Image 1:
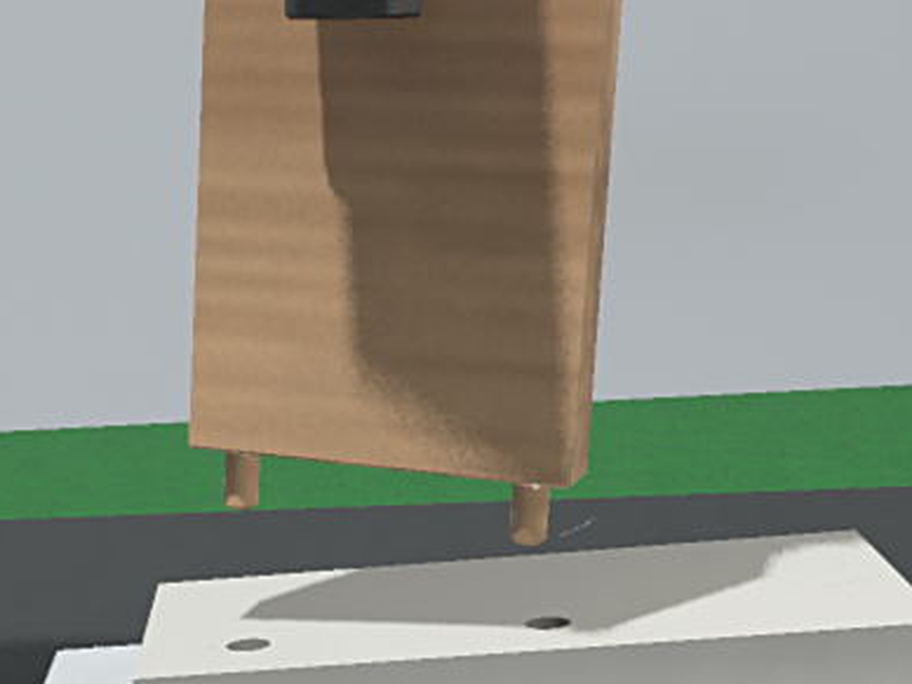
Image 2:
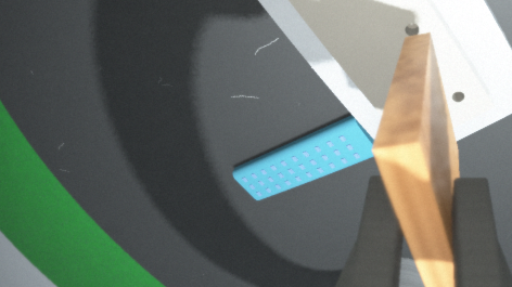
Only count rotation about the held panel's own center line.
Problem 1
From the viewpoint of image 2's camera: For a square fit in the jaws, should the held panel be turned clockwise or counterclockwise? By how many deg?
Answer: Clockwise, 14°

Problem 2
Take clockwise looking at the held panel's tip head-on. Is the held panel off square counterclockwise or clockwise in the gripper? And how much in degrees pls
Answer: Clockwise, 14°

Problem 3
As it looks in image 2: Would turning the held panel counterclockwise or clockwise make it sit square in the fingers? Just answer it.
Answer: Clockwise
